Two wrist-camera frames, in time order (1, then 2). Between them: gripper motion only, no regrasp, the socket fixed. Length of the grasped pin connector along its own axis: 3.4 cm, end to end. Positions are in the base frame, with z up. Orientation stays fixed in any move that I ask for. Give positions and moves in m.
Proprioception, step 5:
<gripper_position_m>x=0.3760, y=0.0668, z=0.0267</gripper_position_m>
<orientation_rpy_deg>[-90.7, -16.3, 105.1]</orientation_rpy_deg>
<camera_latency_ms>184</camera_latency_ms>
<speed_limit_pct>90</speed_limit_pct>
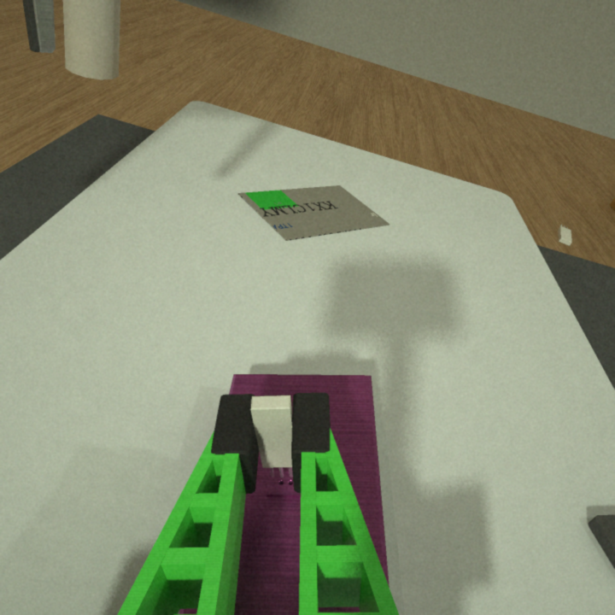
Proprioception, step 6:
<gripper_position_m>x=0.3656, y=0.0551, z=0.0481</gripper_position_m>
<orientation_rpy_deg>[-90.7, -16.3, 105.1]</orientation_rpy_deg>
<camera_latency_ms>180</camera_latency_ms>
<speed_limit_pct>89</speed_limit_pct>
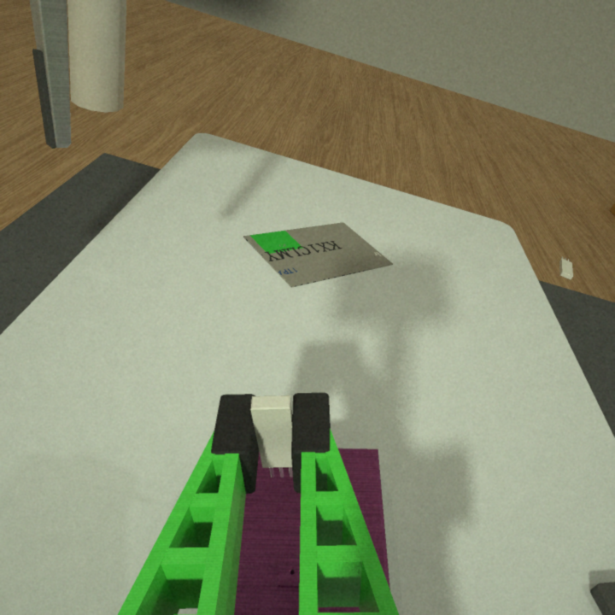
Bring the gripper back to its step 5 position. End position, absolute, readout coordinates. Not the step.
x=0.3760, y=0.0668, z=0.0267
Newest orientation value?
[-90.7, -16.3, 105.1]
